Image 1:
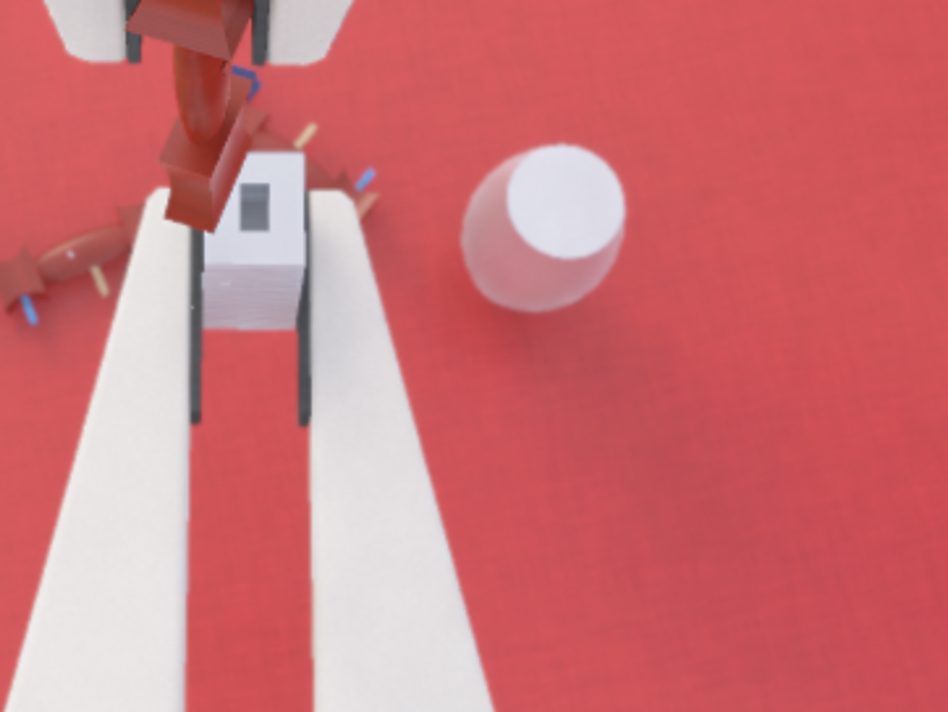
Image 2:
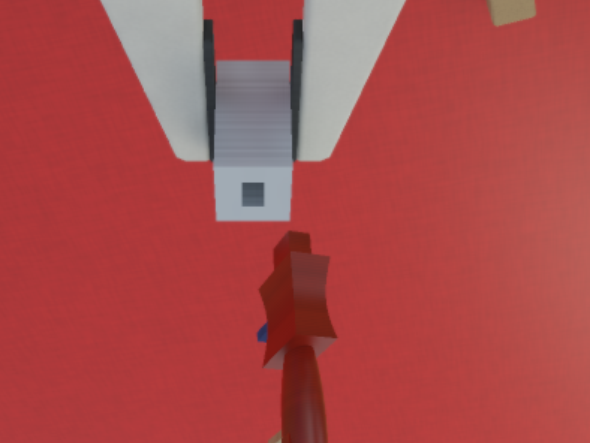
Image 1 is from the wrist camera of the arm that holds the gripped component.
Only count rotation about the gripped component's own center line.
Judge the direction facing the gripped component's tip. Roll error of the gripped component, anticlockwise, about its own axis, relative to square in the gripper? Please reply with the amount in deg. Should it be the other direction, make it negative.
+20

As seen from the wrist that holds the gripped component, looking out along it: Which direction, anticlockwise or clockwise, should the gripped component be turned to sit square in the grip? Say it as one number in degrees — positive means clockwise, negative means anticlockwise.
-20
